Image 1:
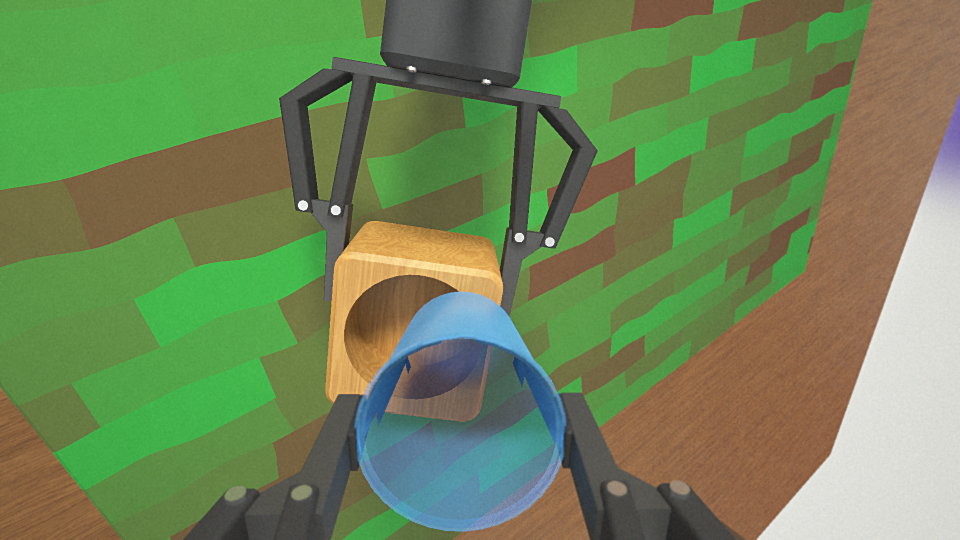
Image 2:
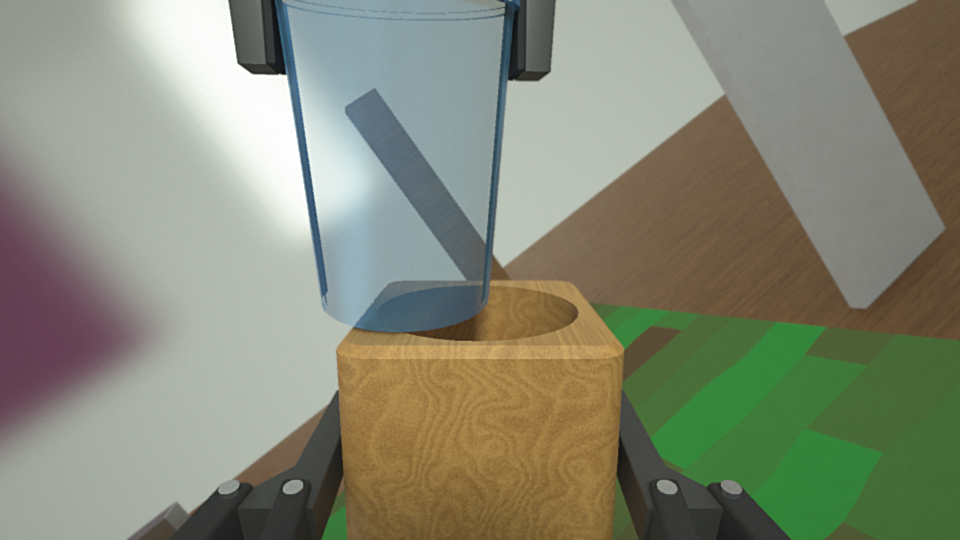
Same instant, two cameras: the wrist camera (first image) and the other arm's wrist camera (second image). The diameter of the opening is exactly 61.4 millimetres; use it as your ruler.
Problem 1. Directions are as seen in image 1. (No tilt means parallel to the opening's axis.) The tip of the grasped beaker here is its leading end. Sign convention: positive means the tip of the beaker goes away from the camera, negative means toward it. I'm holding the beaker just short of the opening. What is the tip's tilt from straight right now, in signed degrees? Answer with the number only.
8
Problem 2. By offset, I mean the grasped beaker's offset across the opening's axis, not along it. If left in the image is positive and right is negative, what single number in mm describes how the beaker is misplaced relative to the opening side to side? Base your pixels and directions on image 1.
-21.4 mm
